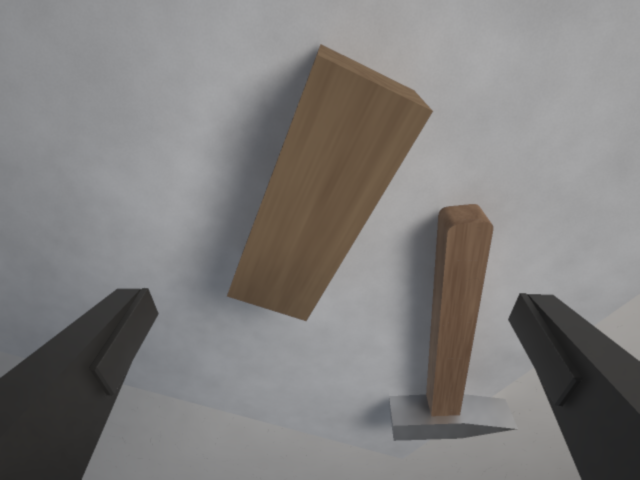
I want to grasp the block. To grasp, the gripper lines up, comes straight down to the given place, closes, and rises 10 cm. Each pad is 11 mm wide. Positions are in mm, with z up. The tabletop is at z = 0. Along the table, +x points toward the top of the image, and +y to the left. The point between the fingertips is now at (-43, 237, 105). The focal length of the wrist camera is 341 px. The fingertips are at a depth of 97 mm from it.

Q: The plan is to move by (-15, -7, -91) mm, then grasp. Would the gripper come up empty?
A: No

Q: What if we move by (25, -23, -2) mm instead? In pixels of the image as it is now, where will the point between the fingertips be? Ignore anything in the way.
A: (425, 226)

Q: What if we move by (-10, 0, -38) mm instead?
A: (330, 251)
